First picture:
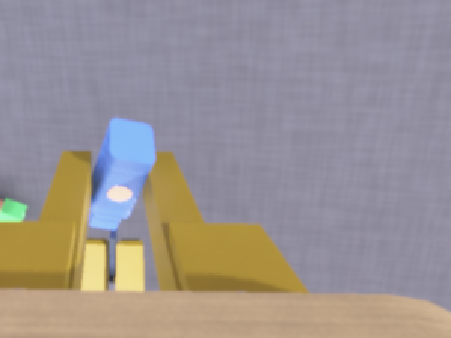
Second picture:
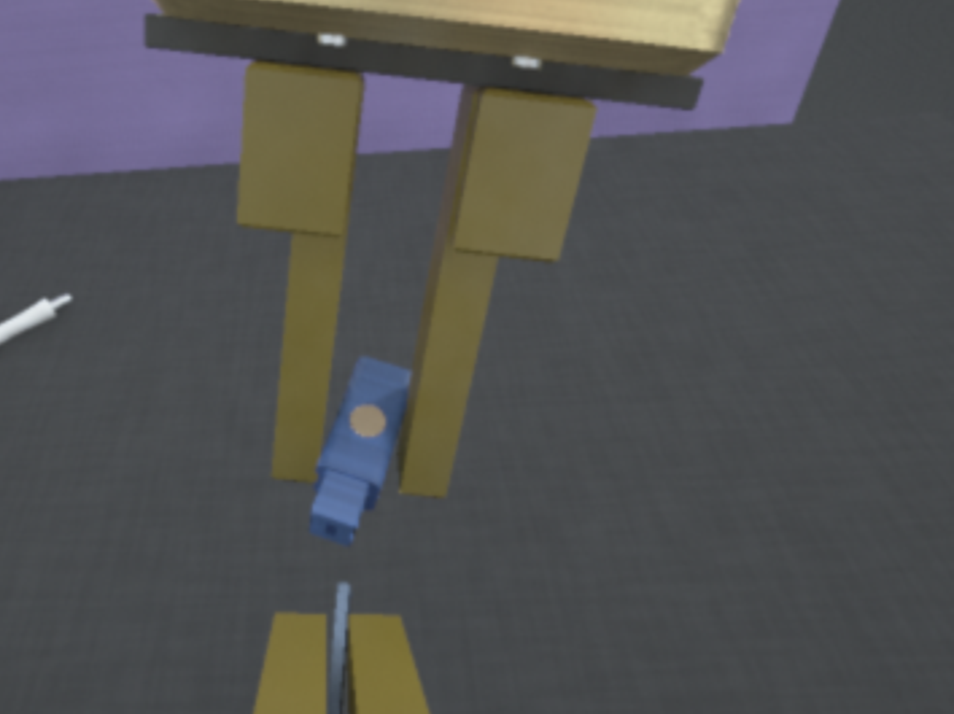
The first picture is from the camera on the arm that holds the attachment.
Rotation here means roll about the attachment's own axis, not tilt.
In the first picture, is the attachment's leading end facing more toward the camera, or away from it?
away
